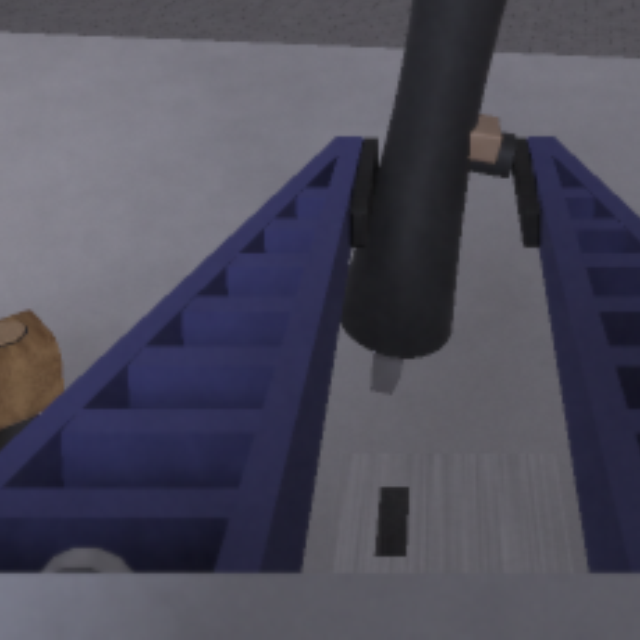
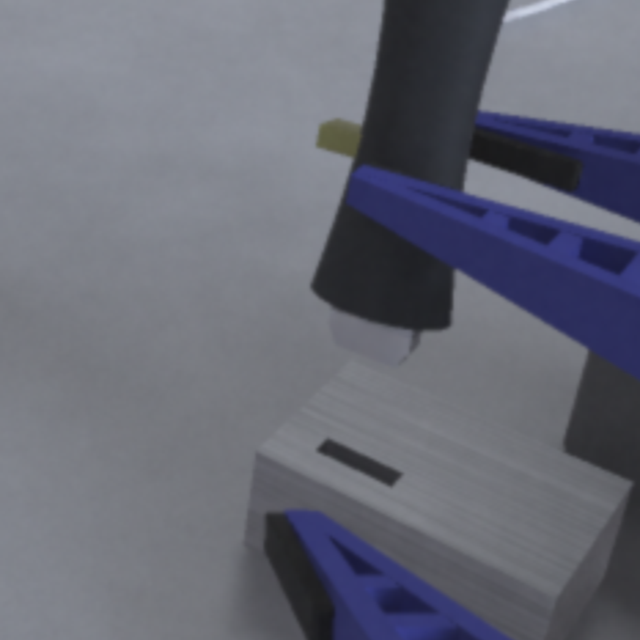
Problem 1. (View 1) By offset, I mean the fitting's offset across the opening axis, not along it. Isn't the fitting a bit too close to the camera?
No
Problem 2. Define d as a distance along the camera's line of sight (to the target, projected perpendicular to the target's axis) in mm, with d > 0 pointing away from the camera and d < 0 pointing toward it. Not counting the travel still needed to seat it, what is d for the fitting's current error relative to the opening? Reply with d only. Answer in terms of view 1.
1.1
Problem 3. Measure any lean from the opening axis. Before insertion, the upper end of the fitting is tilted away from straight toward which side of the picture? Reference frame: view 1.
Right
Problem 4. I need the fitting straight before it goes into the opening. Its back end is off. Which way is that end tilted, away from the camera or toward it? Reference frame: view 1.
Away from the camera.
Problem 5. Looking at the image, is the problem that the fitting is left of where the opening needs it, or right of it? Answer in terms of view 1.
It's left of it.
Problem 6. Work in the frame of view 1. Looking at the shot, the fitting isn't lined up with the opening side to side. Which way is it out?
Left
